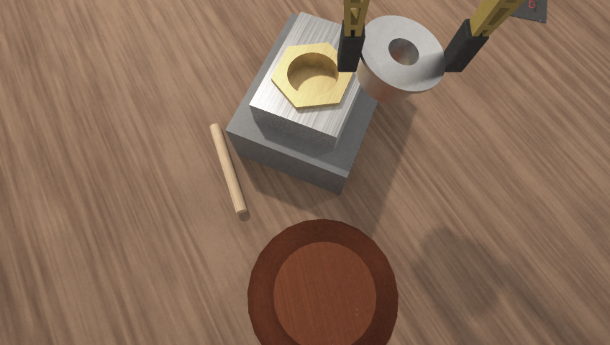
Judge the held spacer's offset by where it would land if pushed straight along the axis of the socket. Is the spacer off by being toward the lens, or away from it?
Toward the lens, 19 mm.
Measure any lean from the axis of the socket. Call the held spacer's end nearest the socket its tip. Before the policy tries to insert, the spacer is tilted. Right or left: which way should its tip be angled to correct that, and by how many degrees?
Right, 11 degrees
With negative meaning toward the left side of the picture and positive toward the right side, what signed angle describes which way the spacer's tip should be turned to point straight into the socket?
+11°
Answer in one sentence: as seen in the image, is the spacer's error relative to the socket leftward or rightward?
Its error is rightward.
